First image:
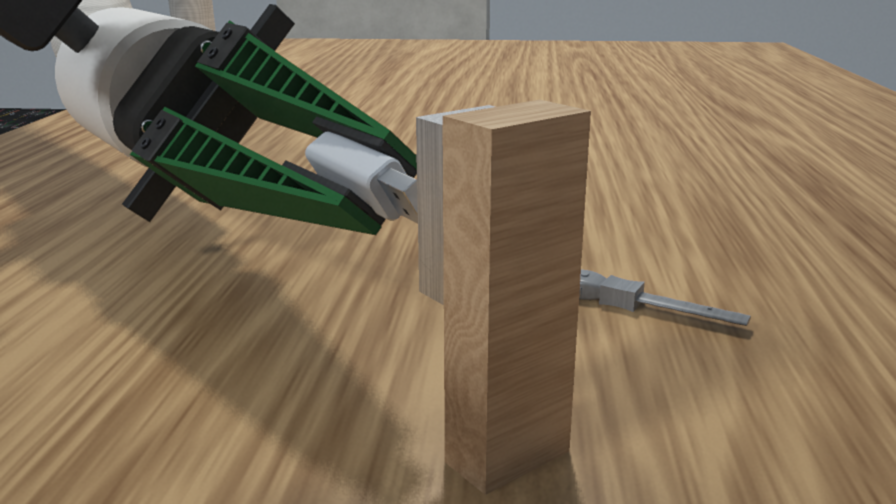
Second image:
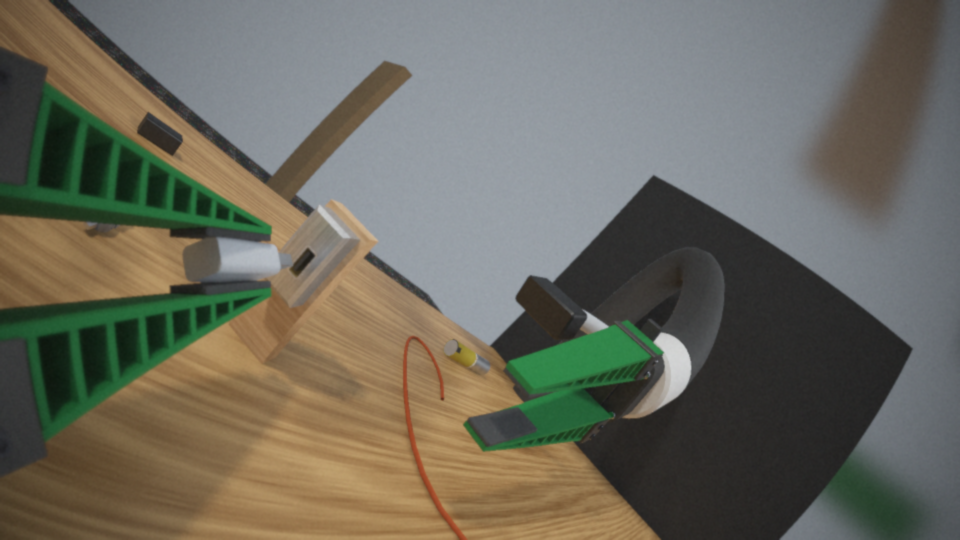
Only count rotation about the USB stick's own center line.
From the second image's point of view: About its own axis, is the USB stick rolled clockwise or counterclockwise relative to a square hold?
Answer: counterclockwise
